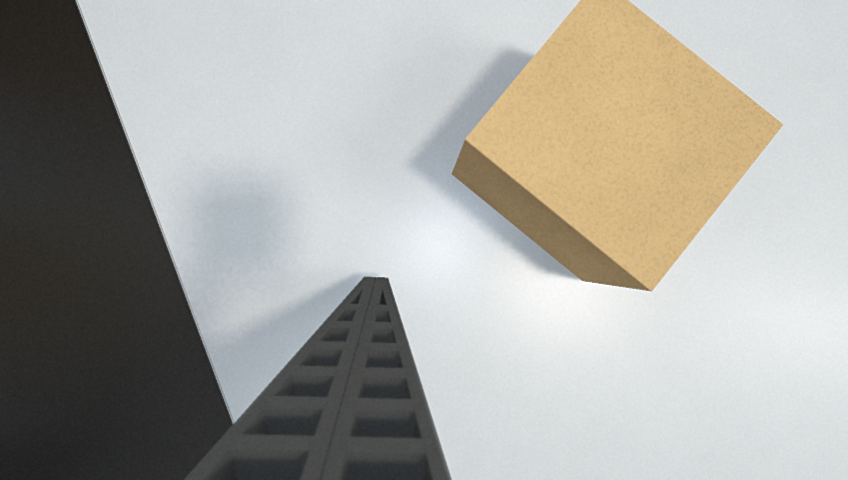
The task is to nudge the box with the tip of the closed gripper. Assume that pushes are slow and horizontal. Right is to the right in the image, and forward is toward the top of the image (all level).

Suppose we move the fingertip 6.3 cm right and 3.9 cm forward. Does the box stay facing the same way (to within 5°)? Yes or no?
Yes
